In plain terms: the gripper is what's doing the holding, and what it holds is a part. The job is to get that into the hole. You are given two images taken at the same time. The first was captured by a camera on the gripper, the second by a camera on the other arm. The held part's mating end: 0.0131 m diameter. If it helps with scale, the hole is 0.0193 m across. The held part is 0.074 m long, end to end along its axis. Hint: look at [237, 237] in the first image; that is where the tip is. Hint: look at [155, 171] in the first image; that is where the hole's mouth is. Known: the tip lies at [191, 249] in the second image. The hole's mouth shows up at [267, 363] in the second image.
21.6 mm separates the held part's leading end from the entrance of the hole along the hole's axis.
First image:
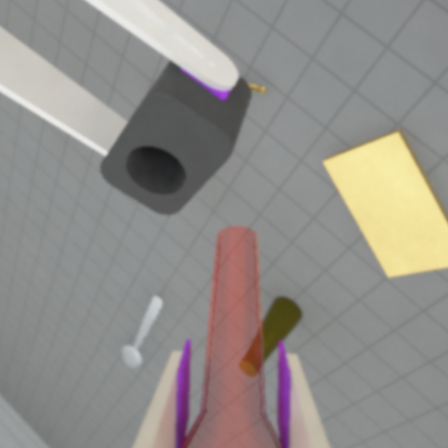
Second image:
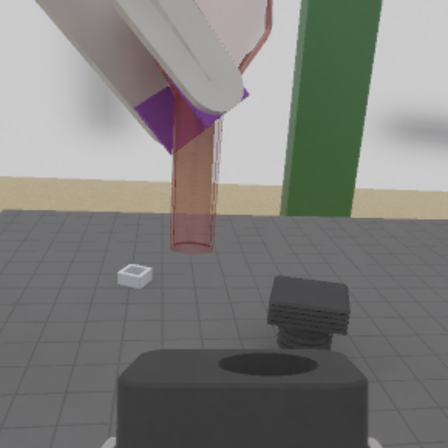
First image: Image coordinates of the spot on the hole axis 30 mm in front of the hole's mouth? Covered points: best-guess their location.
[115, 245]
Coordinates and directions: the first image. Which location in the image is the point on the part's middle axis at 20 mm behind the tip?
[235, 311]
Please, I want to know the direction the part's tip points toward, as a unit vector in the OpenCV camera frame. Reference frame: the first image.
[0.02, -0.74, 0.68]
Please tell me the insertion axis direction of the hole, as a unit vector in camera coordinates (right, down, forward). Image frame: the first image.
[0.20, -0.61, 0.76]
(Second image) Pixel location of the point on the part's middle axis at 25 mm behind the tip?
[196, 153]
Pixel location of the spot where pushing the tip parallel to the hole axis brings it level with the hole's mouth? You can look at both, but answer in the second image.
[190, 340]
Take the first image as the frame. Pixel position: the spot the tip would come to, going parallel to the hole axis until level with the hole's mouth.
[252, 183]
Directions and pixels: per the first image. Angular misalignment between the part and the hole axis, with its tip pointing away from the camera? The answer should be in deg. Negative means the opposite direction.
-5
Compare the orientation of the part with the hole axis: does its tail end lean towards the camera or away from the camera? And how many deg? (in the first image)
Away, 5°
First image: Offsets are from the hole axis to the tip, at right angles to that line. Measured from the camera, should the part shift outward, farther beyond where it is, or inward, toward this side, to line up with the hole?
Outward
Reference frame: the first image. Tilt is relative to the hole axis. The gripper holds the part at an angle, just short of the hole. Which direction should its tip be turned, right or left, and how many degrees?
Right, 13 degrees
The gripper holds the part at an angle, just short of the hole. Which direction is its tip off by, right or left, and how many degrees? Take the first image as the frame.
Left, 13 degrees
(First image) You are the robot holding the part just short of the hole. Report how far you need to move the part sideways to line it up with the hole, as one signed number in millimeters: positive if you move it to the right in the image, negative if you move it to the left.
-28.1 mm
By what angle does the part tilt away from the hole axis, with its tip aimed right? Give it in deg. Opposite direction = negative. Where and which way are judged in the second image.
-2
